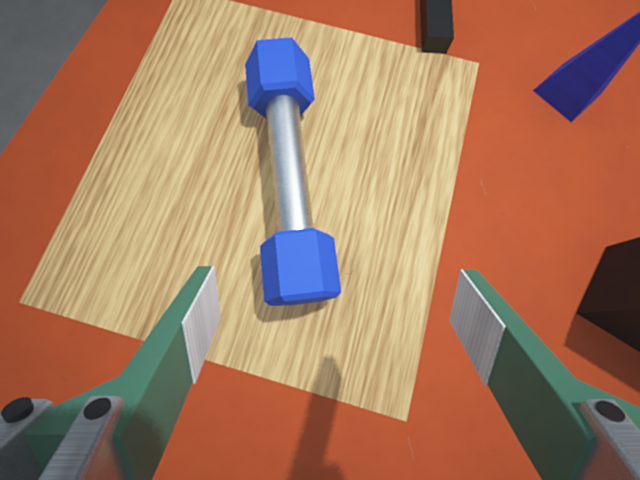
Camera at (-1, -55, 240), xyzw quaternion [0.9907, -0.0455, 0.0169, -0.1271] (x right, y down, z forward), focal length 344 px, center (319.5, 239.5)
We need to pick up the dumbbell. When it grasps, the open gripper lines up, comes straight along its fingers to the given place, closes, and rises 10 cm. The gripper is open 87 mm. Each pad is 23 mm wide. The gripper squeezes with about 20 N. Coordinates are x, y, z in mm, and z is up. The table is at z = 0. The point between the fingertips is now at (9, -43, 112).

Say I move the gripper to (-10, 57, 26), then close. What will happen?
It's held firmly, and lifts cleanly.
